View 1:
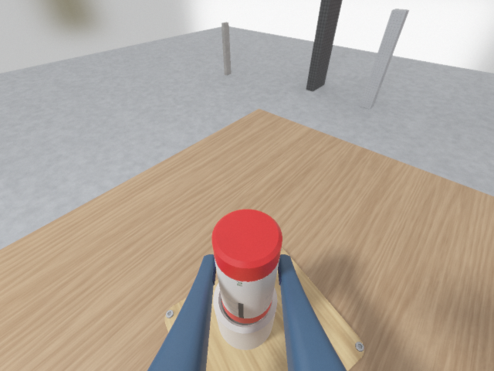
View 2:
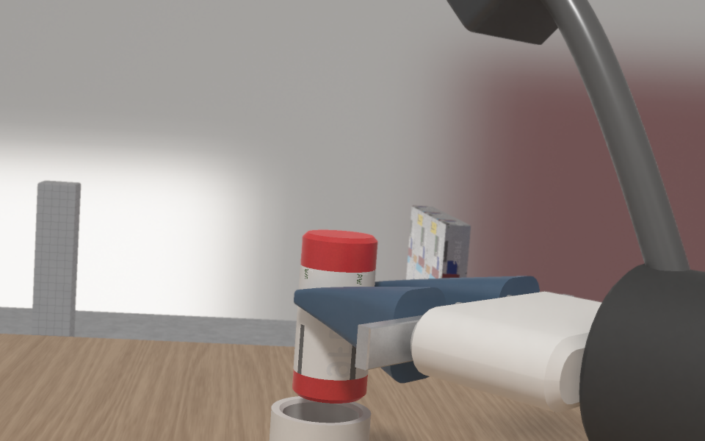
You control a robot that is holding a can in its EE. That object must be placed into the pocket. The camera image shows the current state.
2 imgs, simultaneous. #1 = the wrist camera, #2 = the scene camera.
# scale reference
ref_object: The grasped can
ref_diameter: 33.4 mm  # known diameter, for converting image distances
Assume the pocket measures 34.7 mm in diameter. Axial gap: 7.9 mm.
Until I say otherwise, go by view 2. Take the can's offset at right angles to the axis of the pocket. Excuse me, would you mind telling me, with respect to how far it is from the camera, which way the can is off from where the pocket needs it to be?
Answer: Too near the camera
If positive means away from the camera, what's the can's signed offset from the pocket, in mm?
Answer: -1 mm
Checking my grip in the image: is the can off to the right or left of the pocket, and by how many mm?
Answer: Right, 3 mm
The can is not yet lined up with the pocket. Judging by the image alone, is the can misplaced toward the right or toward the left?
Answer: Toward the right
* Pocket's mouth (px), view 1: (245, 297)
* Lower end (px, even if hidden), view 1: (246, 297)
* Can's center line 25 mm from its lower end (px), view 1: (246, 280)
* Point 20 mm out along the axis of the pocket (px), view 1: (245, 284)
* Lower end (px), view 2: (329, 394)
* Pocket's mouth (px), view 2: (321, 409)
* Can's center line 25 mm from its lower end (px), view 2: (333, 339)
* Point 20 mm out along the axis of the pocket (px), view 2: (324, 366)
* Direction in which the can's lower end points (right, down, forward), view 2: [-0.07, 0.99, 0.10]
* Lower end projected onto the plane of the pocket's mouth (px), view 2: (327, 411)
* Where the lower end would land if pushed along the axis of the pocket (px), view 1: (246, 301)
